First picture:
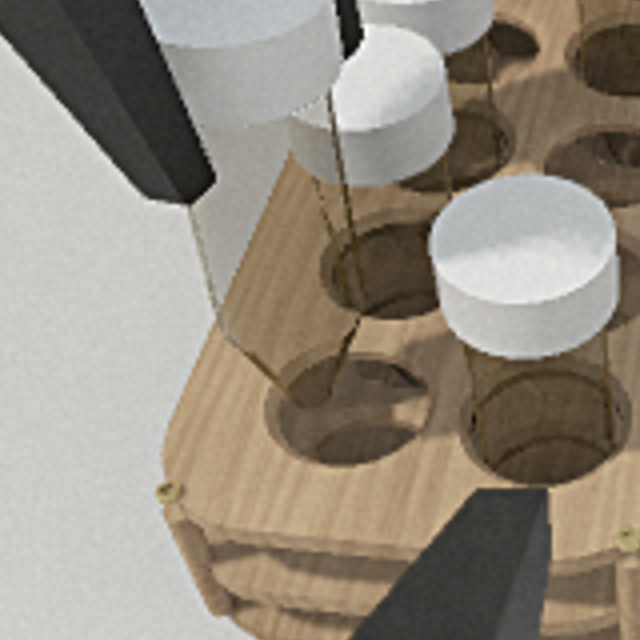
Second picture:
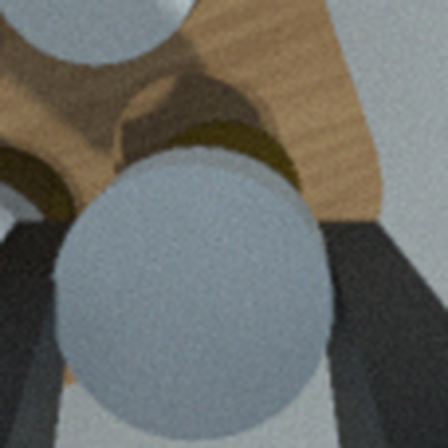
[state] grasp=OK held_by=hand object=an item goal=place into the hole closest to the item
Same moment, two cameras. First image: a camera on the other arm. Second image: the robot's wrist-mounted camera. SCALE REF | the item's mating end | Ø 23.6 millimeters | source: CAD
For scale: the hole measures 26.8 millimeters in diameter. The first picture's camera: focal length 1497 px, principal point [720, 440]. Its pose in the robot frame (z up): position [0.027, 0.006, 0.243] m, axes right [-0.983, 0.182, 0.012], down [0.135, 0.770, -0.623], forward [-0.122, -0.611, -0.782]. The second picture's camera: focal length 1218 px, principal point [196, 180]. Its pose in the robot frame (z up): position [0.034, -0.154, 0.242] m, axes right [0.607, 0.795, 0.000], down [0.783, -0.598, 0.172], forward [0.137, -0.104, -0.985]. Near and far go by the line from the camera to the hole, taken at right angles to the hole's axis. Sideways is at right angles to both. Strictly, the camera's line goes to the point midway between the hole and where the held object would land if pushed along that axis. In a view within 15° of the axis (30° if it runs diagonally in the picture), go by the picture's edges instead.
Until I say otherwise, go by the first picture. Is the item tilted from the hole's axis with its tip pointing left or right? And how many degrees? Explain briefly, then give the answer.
Tip at [311, 397]
50 mm back along its center line: [260, 162]
If it were straight, that would be at [242, 176]
The difference has a component of 21.3 px right
At about 7.03 px/mm, that's 21.3 / 7.03 = 3.0 mm
Its tail end leans asin(3.0 / 50) = 3° that way, so its tip points left
Answer: 3 deg left

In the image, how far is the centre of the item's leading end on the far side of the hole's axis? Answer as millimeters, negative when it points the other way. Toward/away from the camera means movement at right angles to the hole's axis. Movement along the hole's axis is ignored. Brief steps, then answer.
Tip at [311, 397], hole at [352, 399]
Gap along the axis ≈ 5.9 mm
Pushed straight in, it lands at [318, 419]
Its miss has a component of 10.4 px closer to the camera
Scale that way ≈ 4.26 px/mm
Offset = 10.4 / 4.26 = 2.4 mm
Answer: -2.4

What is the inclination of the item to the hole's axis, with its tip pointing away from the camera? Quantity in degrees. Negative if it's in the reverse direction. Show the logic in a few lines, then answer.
If it were straight, the item would be seen about 42° from end-on
It's seen about 45° from end-on
Its tail end leans 45 - 42 = 3° farther from the camera, so its tip points closer to the camera
Answer: -3

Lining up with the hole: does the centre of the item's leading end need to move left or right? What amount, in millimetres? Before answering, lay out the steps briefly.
Tip at [311, 397], hole at [352, 399]
Gap along the axis ≈ 5.9 mm
Pushed straight in, it lands at [318, 419]
Its miss has a component of 38.1 px left
Scale that way ≈ 5.83 px/mm
Offset = 38.1 / 5.83 = 6.5 mm
Answer: 6.5 mm right
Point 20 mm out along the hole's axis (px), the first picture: [330, 322]
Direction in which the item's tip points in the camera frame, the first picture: [-0.05, 0.67, 0.74]
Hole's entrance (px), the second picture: [190, 155]
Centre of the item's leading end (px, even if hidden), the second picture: [230, 176]
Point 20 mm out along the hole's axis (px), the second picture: [190, 175]
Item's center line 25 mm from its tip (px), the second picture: [221, 204]
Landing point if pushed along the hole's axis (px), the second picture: [229, 170]

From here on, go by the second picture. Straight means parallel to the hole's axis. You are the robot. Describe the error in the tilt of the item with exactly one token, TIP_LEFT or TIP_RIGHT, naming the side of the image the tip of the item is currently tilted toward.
TIP_RIGHT

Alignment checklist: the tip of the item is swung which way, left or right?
right
